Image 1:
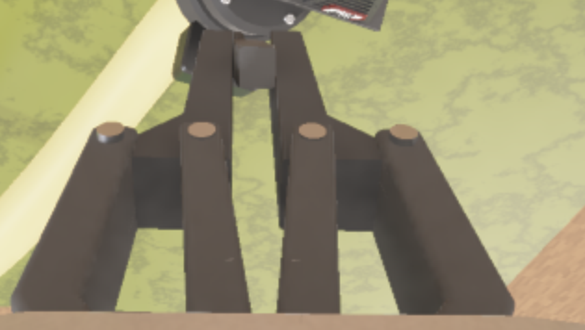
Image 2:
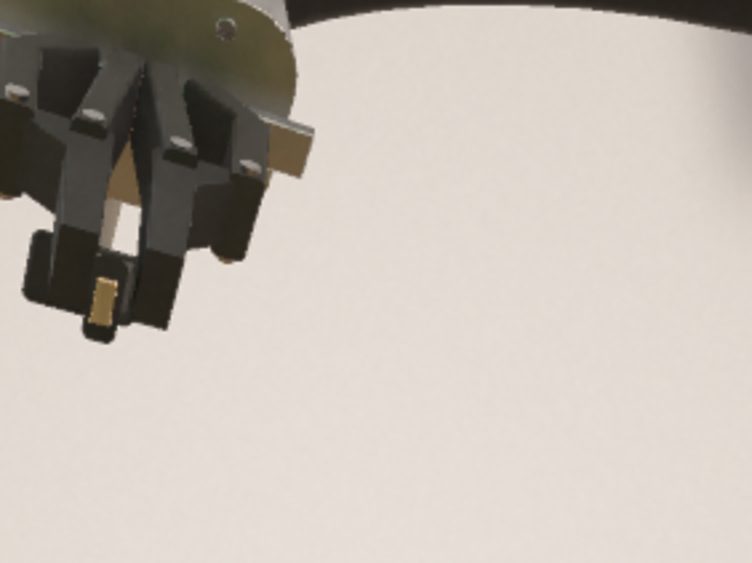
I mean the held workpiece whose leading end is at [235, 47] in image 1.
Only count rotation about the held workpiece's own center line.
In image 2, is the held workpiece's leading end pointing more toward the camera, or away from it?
toward
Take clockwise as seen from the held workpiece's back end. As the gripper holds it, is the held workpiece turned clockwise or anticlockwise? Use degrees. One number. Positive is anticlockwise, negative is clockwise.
0
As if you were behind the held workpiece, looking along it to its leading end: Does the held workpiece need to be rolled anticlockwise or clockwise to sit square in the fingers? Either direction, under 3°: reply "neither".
neither
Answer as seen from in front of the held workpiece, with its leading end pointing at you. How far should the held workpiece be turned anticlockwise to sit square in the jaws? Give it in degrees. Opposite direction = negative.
0
